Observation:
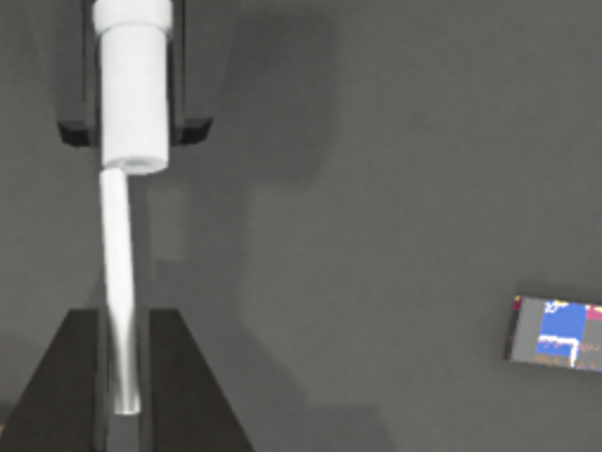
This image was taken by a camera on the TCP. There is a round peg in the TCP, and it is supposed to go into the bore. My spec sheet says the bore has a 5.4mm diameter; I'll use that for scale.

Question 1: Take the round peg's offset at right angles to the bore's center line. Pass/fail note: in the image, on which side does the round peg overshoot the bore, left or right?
Left
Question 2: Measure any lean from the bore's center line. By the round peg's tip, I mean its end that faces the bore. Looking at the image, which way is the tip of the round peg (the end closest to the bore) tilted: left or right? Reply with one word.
left
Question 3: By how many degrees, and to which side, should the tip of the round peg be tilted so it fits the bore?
2° to the right
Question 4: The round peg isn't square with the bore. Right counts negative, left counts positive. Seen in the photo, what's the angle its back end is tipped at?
-2°
